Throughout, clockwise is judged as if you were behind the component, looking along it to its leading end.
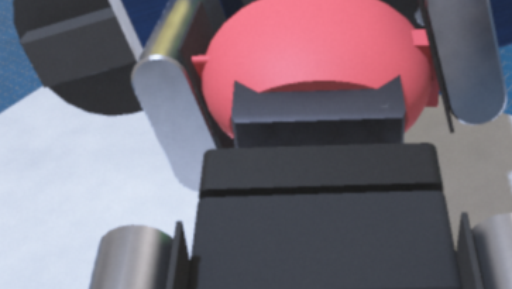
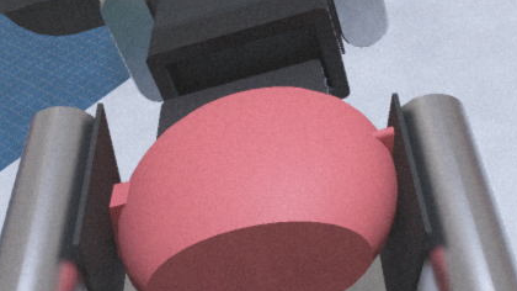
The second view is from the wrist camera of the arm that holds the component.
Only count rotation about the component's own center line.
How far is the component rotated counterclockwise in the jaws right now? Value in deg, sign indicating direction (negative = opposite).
16
